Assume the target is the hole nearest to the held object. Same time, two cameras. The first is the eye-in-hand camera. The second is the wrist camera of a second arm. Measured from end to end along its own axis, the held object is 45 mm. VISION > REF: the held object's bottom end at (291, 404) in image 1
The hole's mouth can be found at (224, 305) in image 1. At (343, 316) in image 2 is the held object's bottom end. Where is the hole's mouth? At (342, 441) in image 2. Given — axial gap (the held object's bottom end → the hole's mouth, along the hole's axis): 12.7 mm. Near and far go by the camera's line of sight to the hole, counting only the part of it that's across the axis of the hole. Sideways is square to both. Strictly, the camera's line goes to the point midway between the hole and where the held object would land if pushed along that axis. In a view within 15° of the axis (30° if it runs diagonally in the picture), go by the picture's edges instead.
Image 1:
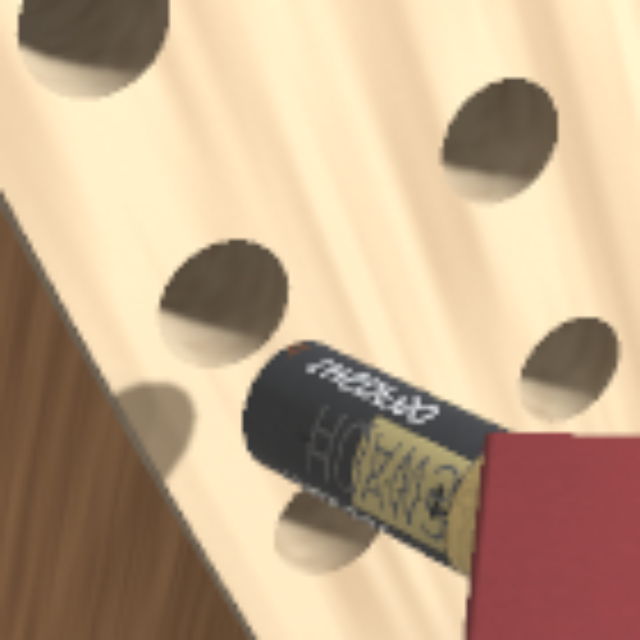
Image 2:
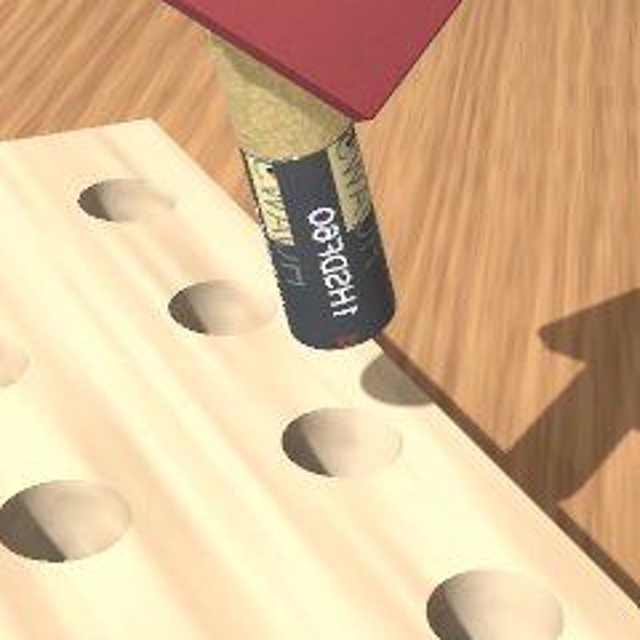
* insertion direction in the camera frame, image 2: [-0.09, 0.93, 0.36]

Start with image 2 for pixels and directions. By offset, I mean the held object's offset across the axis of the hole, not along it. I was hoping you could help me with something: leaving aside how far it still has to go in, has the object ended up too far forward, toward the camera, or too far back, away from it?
back

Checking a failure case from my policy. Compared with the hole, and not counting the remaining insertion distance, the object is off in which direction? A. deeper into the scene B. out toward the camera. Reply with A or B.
A

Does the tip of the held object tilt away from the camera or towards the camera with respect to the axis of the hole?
away
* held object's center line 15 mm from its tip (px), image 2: (311, 190)
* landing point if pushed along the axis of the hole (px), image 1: (229, 327)

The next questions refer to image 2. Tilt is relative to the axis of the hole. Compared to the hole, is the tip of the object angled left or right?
Right.
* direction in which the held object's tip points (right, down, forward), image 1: [-0.76, -0.31, 0.56]
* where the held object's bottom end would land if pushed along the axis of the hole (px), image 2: (336, 428)
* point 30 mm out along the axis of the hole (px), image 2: (361, 164)
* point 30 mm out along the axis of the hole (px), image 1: (391, 504)
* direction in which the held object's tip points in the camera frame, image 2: [0.15, 0.85, 0.51]
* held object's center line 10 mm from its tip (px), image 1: (378, 448)
